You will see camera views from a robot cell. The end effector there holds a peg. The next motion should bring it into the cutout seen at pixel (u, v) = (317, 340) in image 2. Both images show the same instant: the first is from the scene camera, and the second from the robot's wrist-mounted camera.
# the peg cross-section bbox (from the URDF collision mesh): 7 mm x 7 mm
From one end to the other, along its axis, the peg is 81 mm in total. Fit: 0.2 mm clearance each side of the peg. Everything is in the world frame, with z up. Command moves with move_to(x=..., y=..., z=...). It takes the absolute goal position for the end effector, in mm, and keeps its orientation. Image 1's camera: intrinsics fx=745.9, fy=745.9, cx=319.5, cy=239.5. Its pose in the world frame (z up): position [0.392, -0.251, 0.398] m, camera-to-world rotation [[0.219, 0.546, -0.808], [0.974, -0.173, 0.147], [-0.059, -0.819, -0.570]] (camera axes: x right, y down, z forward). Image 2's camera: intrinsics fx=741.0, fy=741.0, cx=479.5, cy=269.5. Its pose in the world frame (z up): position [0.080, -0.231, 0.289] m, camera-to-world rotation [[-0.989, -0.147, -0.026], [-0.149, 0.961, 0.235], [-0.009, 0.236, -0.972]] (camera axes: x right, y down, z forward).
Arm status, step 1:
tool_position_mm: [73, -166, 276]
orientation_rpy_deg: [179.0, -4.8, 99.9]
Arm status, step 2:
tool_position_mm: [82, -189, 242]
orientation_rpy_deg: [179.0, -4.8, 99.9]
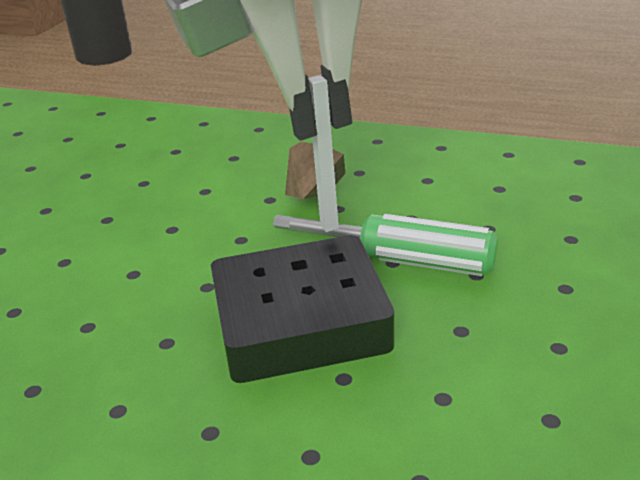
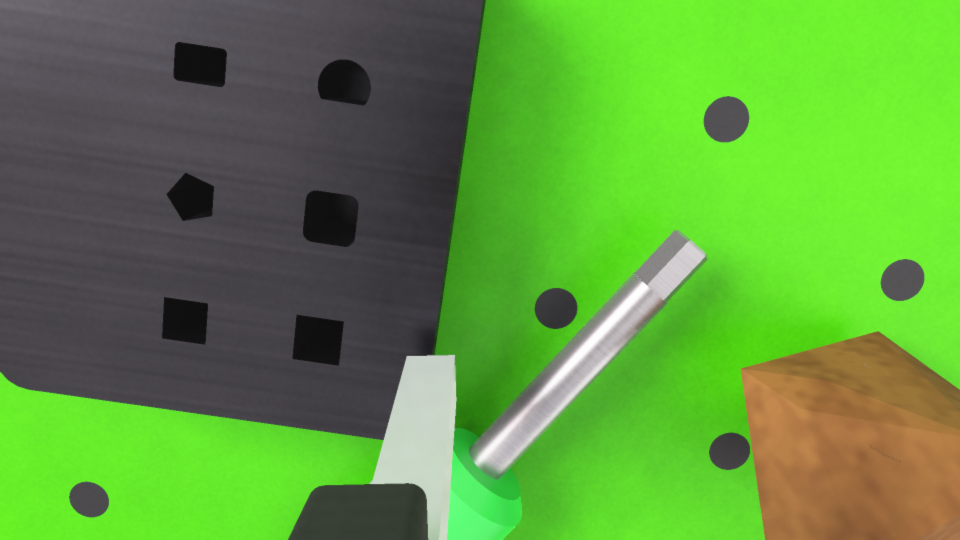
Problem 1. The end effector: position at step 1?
[73, -166, 276]
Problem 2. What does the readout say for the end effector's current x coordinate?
82
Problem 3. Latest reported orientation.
[179.0, -4.8, 99.9]
